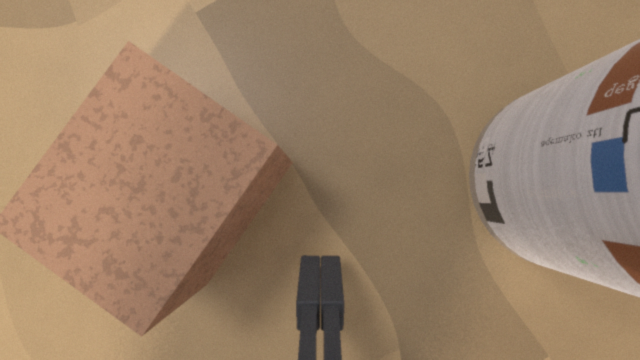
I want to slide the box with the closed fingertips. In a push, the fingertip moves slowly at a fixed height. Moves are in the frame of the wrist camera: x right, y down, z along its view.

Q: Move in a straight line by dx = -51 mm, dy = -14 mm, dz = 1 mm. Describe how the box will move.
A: It slides, and turns clockwise by about 25° (seen from above).

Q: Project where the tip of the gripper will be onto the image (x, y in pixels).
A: (191, 232)

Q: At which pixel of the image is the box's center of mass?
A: (175, 187)
